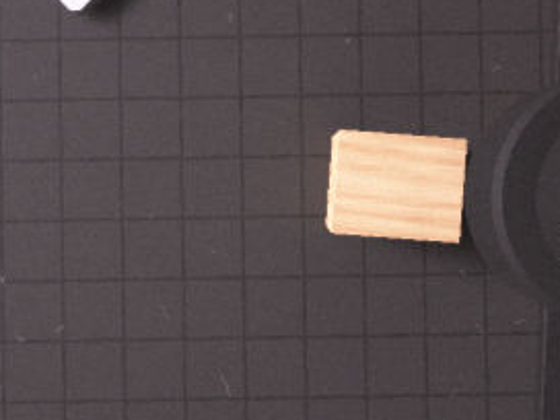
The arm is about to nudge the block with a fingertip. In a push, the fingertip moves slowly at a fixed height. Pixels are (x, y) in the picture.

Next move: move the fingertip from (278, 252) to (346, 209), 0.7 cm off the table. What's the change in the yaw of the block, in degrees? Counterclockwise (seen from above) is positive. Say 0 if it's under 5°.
0
